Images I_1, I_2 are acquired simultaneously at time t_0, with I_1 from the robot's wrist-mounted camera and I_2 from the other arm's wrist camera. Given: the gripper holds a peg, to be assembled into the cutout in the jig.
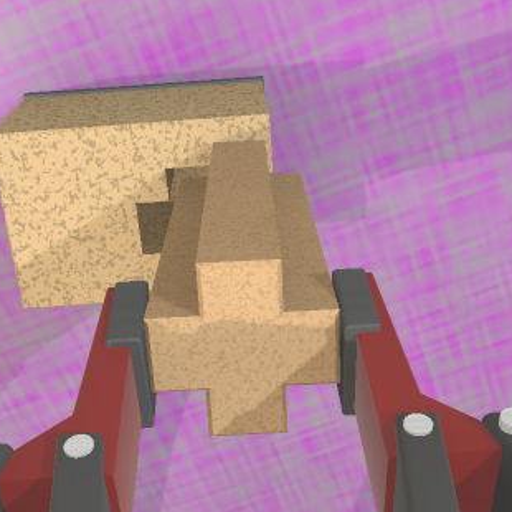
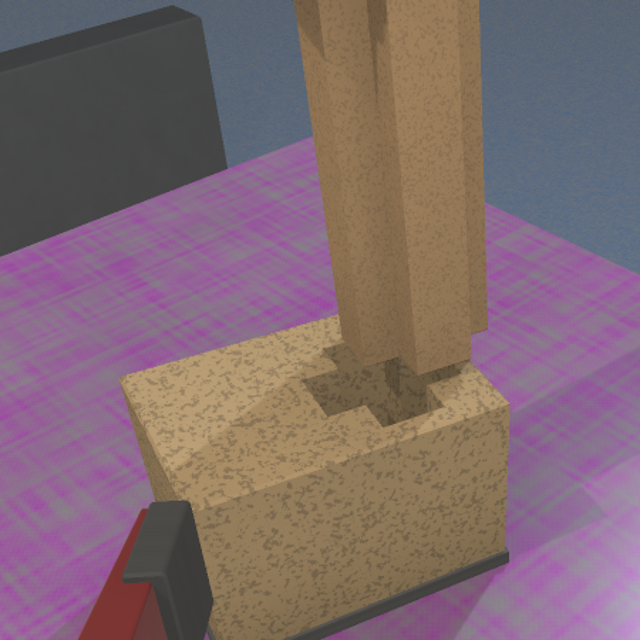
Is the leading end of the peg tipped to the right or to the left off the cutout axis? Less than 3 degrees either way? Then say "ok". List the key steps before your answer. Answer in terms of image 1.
Leading end at (241, 198)
50 mm back along its center line: (242, 250)
If it were straight, that would be at (246, 258)
The difference has a component of 4.0 px to the left
At about 3.85 px/mm, that's 4.0 / 3.85 = 1.0 mm
Its rear end leans asin(1.0 / 50) = 1° that way, so its leading end points to the right
=> ok
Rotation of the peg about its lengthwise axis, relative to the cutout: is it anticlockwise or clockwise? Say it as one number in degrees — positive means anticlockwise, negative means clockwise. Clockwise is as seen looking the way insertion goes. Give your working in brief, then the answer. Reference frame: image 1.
Across its leading end, its midline runs from (186, 201) to (297, 196)
Matched to the cutout, that would run from (186, 202) to (297, 194)
So it's rolled about 1° clockwise
=> -1
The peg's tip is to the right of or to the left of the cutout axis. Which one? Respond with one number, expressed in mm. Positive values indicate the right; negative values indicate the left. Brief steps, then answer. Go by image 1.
Leading end at (241, 198), cutout at (199, 224)
Gap along the axis ≈ 3.0 mm
Pushed straight in, it lands at (241, 195)
Its miss has a component of 42.4 px to the right
Scale that way ≈ 3.12 px/mm
Offset = 42.4 / 3.12 = 13.6 mm
=> 13.6
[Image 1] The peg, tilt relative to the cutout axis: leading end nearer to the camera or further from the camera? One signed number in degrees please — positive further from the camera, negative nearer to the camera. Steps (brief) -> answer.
If it were straight, the peg would be seen about 18° from end-on
It's seen about 15° from end-on
Its rear end leans 18 - 15 = 3° nearer to the camera, so its leading end points further from the camera
=> 3
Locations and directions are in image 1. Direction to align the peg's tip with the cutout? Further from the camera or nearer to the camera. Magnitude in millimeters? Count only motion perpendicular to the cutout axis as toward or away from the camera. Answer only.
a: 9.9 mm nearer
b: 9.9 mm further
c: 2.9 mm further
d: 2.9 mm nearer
b
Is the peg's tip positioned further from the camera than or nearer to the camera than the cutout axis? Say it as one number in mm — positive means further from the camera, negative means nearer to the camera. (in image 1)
-9.9
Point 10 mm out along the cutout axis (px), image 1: (198, 235)
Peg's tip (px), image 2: (415, 336)
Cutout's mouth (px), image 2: (382, 376)
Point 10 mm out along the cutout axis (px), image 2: (379, 345)
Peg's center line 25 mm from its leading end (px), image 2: (408, 253)
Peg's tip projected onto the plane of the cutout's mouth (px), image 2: (415, 345)
